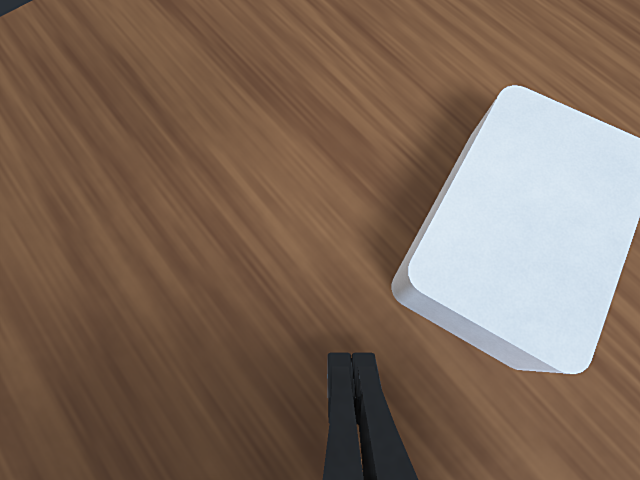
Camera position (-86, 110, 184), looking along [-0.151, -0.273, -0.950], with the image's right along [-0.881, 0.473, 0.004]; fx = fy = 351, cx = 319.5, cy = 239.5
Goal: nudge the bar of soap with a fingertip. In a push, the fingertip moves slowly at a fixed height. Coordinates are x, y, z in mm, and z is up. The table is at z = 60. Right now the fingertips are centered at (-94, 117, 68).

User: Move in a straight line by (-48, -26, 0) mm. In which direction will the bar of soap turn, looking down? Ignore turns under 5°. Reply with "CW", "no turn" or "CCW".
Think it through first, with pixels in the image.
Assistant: The push goes from (350, 365) to (431, 226).
In the image, it goes mostly up.
The center of mass is at (518, 224). Projected to the push's height, it's at (511, 228).
The push's line passes left of the center of mass.
Pushing up, left of the center of mass, turns it clockwise.
Answer: CW
